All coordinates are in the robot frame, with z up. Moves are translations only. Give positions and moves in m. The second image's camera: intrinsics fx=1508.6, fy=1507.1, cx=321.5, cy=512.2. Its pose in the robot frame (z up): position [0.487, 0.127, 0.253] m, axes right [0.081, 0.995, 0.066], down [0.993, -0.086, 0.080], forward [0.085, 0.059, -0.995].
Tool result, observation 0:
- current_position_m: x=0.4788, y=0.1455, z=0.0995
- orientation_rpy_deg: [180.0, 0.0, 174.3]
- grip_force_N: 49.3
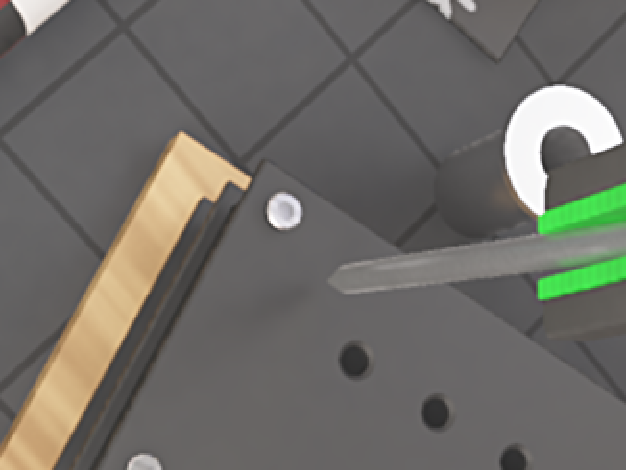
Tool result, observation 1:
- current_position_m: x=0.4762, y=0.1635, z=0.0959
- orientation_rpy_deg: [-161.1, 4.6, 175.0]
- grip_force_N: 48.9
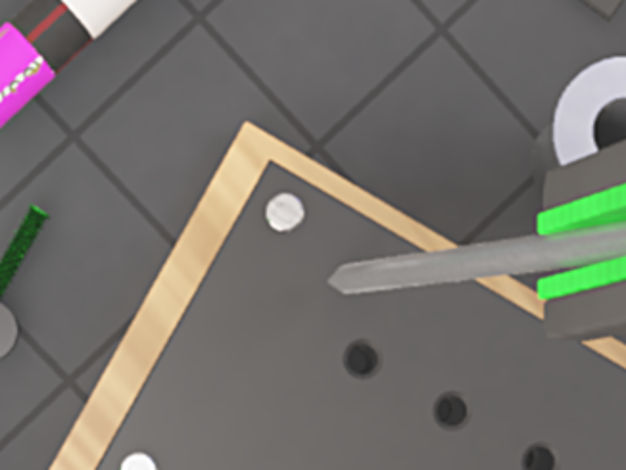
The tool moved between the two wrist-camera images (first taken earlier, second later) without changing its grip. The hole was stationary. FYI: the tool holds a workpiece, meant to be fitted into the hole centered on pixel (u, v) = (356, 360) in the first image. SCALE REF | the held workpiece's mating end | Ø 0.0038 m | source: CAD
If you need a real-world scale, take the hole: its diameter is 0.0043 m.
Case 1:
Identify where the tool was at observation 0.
x=0.4788, y=0.1455, z=0.0995
